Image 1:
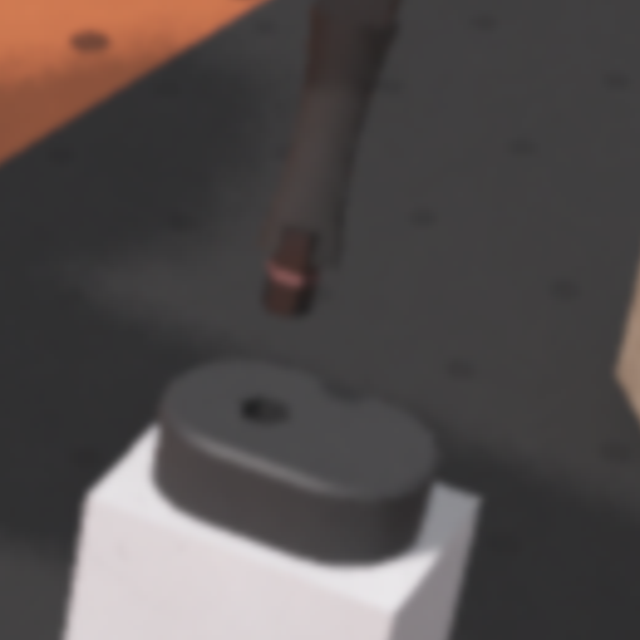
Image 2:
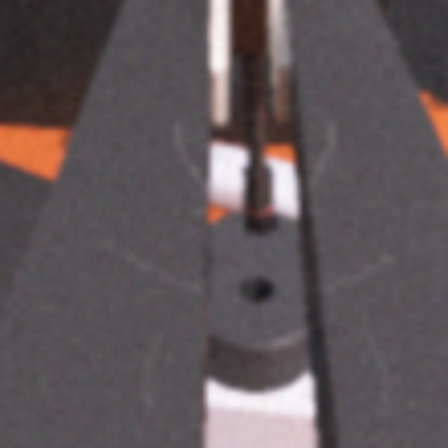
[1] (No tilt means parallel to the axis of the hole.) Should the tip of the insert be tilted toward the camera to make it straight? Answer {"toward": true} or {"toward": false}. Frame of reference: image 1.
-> {"toward": false}
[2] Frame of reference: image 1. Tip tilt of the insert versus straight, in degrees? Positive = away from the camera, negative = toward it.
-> -5°
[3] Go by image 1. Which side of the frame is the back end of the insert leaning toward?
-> Right
